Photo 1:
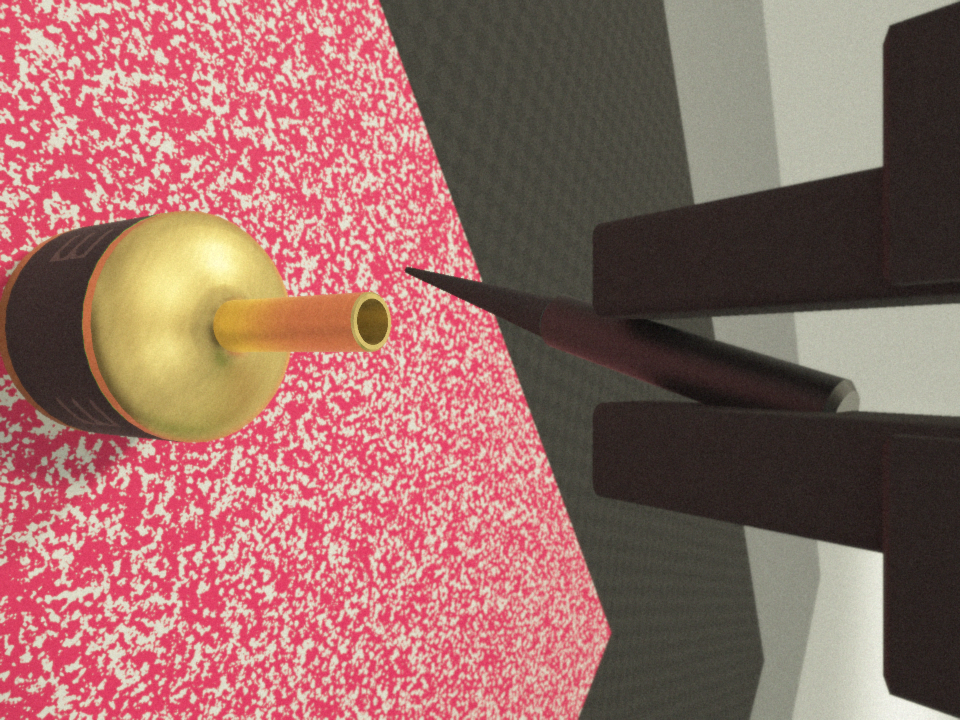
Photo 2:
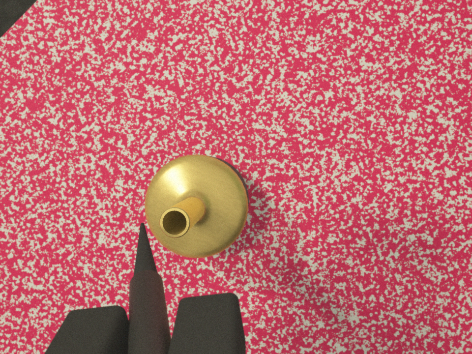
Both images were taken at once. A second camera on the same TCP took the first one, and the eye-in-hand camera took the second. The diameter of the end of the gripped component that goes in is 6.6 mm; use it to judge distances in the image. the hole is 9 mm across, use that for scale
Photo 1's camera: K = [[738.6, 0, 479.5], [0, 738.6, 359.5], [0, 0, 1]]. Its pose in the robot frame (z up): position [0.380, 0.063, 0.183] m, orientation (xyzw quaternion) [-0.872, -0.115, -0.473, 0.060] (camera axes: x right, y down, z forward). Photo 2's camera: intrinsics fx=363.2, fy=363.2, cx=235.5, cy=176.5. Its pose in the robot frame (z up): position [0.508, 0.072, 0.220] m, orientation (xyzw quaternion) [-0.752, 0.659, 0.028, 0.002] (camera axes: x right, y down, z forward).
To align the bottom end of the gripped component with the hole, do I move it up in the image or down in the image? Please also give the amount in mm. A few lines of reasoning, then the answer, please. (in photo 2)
Tip at (142, 224), hole at (174, 222)
Gap along the axis ≈ 7.1 mm
Pushed straight in, it lands at (148, 221)
Its miss has a component of 1.3 px up in the image
Scale that way ≈ 2.69 px/mm
Offset = 1.3 / 2.69 = 0.5 mm
Answer: 0.5 mm down
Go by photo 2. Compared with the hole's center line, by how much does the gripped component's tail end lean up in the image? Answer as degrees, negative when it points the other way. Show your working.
Tip at (142, 224)
50 mm back along its center line: (147, 307)
If it were straight, that would be at (71, 262)
The difference has a component of 48.9 px down in the image
At about 4.53 px/mm, that's 48.9 / 4.53 = 10.8 mm
Its tail end leans asin(10.8 / 50) = 12° that way, so its tip points up in the image
Answer: -12
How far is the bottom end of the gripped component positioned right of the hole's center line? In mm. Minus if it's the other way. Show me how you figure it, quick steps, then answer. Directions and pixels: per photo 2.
Tip at (142, 224), hole at (174, 222)
Gap along the axis ≈ 7.1 mm
Pushed straight in, it lands at (148, 221)
Its miss has a component of 26.4 px left
Scale that way ≈ 2.67 px/mm
Offset = 26.4 / 2.67 = 9.9 mm
Answer: -9.9
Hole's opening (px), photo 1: (372, 321)
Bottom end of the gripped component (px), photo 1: (407, 270)
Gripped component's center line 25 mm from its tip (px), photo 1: (493, 298)
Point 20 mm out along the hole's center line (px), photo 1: (457, 318)
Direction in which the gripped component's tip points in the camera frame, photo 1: [-0.64, -0.28, 0.72]
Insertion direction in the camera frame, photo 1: [-0.84, 0.00, 0.55]
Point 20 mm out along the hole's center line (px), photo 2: (161, 232)
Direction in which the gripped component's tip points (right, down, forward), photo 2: [-0.26, -0.25, 0.93]
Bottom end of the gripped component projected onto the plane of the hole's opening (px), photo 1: (379, 272)
